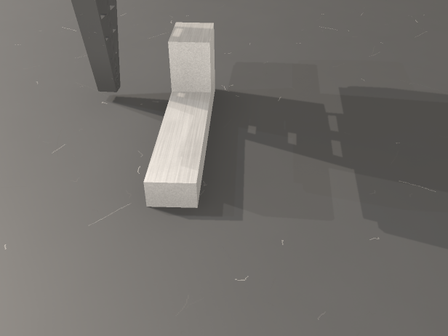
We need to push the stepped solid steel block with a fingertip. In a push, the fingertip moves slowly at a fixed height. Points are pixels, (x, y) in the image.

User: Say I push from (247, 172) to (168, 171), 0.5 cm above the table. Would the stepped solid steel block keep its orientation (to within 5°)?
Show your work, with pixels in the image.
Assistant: In the image, it goes mostly left.
The center of mass is at (189, 98). Projected to the push's height, it's at (190, 115).
The push's line passes below the center of mass.
Pushing left, below the center of mass, turns it clockwise.
Answer: No.
